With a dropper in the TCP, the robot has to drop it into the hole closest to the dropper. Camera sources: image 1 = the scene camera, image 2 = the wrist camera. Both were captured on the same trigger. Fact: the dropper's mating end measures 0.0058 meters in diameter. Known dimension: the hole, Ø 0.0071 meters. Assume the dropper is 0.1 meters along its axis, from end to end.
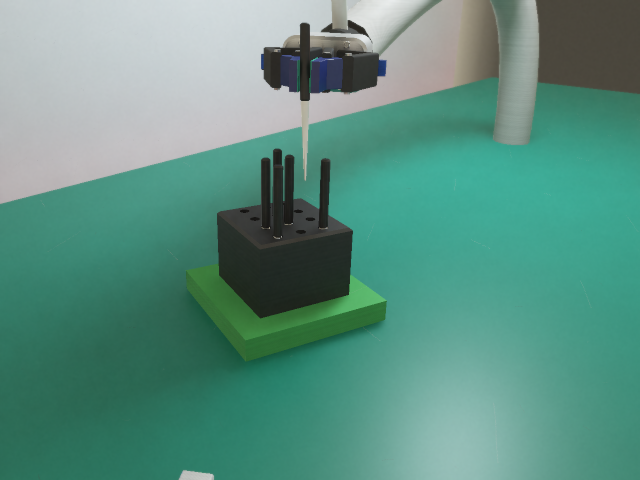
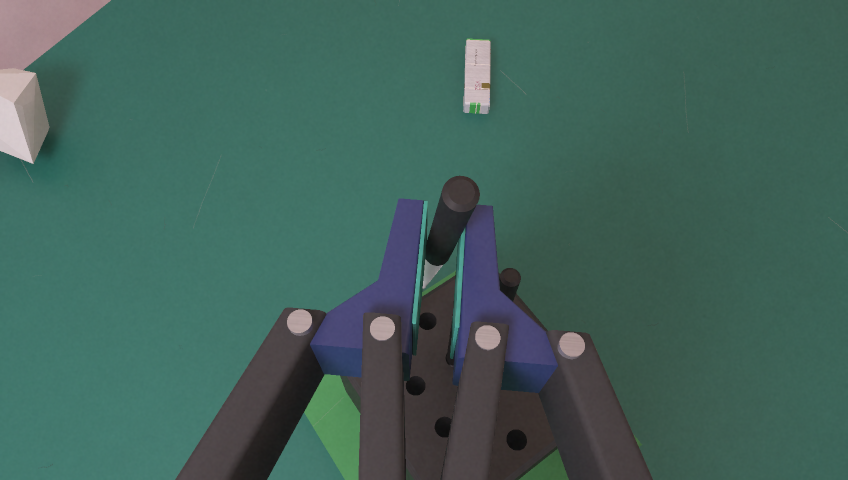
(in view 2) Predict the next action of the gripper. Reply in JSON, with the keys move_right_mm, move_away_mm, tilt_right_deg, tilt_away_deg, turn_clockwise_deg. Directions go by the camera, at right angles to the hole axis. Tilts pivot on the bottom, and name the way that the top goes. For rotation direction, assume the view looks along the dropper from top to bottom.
{"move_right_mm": 1.7, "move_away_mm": 2.2, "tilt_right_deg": -4, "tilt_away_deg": 15, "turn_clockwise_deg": 0}
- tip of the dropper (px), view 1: (305,180)
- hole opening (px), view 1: (300,231)
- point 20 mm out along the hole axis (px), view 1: (301,204)
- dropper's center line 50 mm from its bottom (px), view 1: (304,102)
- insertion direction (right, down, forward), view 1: [-0.03, 0.92, 0.39]
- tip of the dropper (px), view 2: (423,286)
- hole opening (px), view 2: (427,321)
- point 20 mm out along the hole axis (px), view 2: (428,300)
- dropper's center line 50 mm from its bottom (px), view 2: (436,254)
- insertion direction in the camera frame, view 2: [-0.01, 0.48, 0.88]
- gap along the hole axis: 35.6 mm
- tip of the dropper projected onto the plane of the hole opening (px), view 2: (422,326)
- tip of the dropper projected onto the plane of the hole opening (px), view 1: (303,230)
